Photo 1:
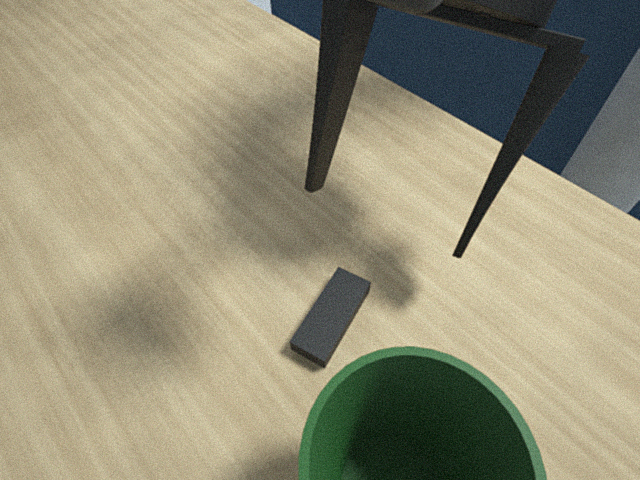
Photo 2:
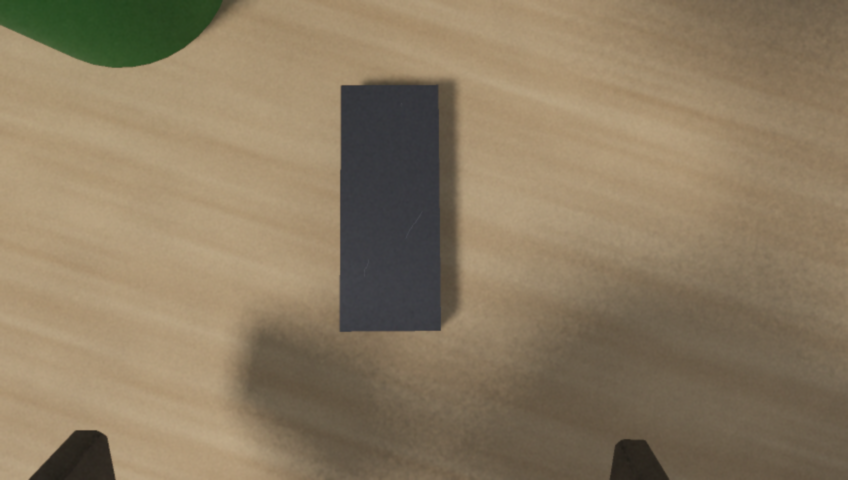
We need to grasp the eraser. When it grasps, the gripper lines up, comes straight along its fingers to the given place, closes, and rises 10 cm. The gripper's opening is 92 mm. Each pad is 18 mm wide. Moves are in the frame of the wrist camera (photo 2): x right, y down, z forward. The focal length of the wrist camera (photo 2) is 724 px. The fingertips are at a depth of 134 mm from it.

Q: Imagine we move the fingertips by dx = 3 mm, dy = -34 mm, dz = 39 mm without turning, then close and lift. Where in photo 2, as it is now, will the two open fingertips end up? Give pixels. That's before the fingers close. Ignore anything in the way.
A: (196, 270) and (580, 277)

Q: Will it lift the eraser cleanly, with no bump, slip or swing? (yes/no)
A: yes

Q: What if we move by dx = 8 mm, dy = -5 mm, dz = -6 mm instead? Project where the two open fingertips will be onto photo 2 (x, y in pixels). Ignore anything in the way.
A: (147, 447) and (666, 456)

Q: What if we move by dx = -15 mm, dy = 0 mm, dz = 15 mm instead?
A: (69, 442) and (517, 450)

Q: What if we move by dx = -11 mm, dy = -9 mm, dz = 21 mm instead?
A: (105, 392) and (535, 400)

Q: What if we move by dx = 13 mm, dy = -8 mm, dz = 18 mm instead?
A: (212, 401) and (651, 408)

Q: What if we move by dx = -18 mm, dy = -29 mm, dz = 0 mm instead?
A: (16, 305) and (514, 314)
